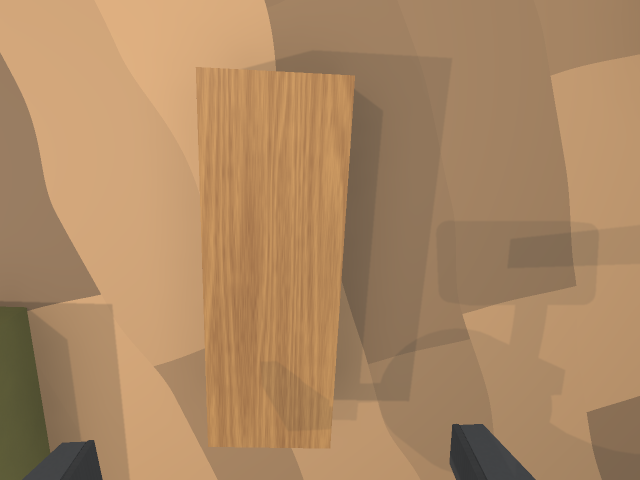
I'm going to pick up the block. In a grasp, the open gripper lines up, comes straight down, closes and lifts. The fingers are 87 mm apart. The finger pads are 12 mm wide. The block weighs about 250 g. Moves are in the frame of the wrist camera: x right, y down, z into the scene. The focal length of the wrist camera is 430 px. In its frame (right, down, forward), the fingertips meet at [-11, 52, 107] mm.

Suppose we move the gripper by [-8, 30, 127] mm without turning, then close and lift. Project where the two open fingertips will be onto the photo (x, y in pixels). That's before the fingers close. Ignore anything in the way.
[205, 394] and [365, 387]

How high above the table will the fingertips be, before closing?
13 mm

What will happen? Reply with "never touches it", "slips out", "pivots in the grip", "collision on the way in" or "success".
success

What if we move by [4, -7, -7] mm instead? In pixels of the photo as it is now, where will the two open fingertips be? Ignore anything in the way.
[99, 446] and [476, 429]
